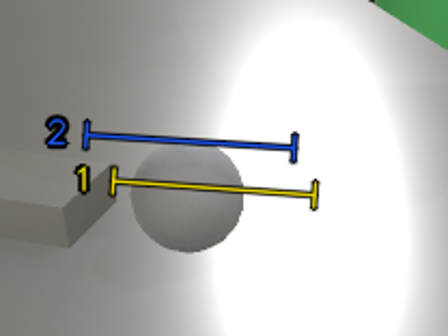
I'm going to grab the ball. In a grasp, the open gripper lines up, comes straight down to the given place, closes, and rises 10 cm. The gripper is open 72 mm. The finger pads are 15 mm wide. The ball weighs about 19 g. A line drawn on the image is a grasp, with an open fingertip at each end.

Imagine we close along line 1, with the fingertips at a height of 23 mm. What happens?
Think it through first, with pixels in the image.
Open fingertips: (113, 181) and (314, 195)
Way in: clear.
The fingers overlap it by 17 mm from their tips.
Width at the pads: 38 mm
Once gripped, the pads press on it about 10° from head-on.
Weight: about 19 g
Center of mass: (188, 195), 1 mm horizontally from the middle of where it's gripped
The pads can hold that.
Answer: It's held firmly, and lifts cleanly.
